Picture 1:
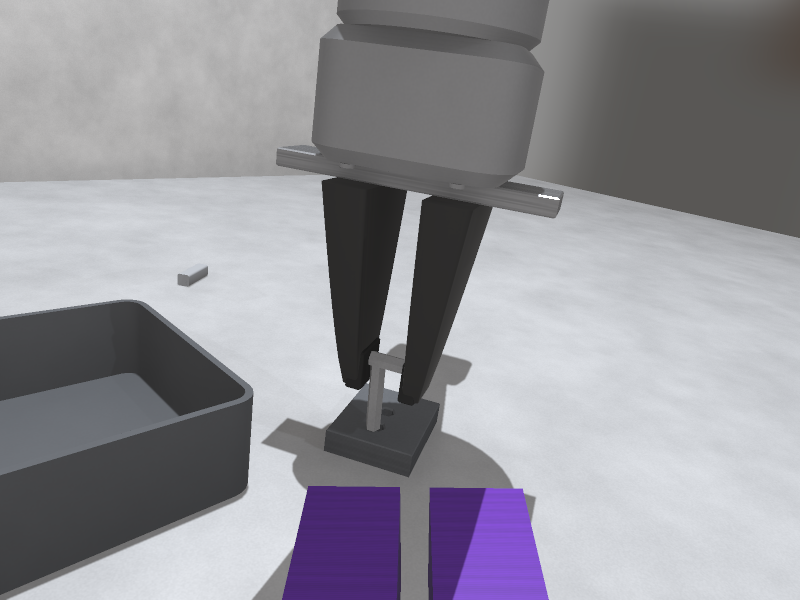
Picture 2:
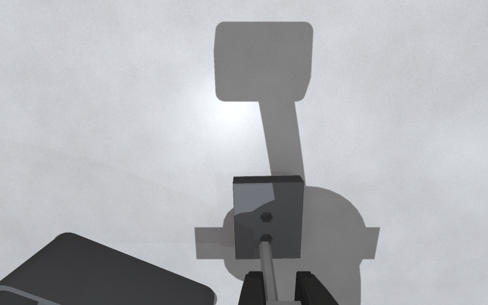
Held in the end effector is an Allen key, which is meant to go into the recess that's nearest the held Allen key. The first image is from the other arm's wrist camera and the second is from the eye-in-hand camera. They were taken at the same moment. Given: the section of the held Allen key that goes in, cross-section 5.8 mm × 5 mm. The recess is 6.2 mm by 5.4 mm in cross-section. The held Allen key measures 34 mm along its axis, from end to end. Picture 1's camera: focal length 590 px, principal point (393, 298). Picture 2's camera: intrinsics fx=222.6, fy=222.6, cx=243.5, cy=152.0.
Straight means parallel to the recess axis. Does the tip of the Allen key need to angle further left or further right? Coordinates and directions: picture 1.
Further left
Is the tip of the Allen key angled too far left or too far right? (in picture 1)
Too far right
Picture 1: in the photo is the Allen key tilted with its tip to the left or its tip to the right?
right
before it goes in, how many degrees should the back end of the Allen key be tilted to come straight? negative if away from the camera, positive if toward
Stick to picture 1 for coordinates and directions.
-9°
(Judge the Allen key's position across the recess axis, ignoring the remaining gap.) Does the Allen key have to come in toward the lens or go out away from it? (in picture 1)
out
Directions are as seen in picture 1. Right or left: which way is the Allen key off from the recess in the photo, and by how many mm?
Left, 1 mm
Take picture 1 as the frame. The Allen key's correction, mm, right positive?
1 mm
